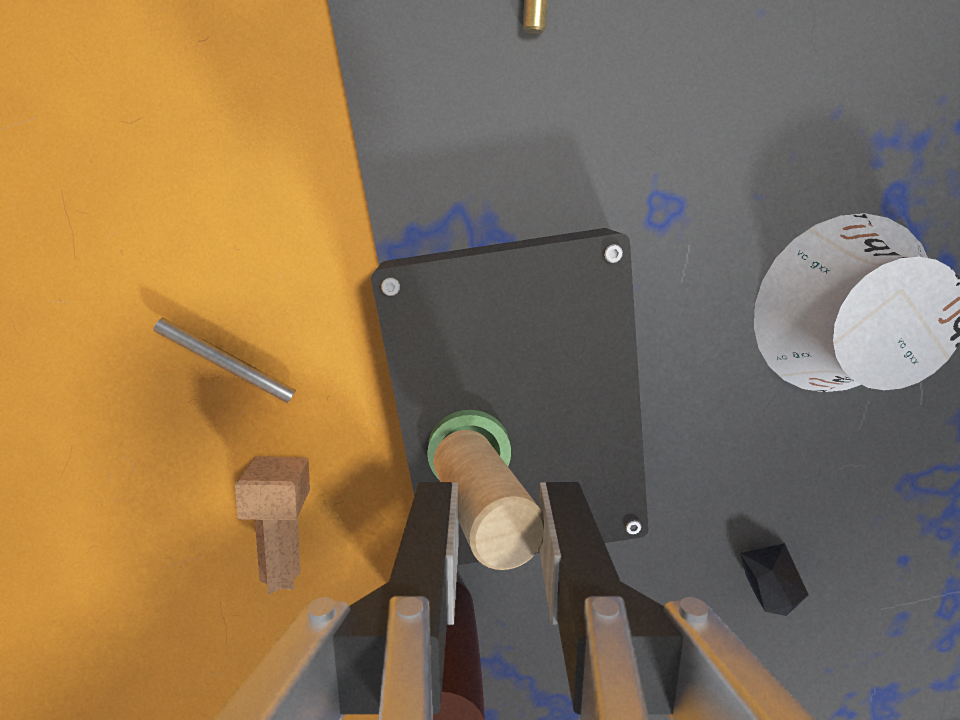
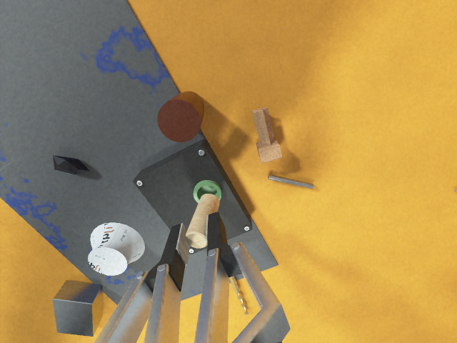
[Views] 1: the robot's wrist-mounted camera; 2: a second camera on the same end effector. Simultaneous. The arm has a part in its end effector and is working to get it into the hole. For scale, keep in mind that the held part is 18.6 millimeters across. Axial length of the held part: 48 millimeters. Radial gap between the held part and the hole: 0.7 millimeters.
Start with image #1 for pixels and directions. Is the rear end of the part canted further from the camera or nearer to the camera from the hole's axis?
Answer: Nearer
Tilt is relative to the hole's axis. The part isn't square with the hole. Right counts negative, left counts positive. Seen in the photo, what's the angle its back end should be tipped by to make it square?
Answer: 12°
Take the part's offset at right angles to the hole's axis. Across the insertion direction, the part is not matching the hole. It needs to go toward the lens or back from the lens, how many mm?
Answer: Back from the lens, 2.9 mm.
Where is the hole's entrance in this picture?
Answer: [469, 453]
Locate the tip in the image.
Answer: [462, 457]
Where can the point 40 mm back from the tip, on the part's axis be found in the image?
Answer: [499, 519]
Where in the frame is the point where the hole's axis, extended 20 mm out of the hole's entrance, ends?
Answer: [471, 484]
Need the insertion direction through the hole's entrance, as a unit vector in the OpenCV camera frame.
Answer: [-0.05, -0.30, 0.95]
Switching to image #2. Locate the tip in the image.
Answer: [210, 200]
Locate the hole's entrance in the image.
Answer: [207, 194]
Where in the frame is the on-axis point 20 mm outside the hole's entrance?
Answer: [205, 206]
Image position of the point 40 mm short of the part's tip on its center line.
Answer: [198, 233]
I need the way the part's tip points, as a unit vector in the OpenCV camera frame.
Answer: [0.16, -0.55, 0.82]
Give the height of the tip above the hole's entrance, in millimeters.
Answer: 7.8 mm
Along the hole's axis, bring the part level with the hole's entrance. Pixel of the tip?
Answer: [210, 196]
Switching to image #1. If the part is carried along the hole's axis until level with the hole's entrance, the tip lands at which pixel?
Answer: [462, 446]
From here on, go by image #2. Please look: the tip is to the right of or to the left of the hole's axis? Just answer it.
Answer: Right
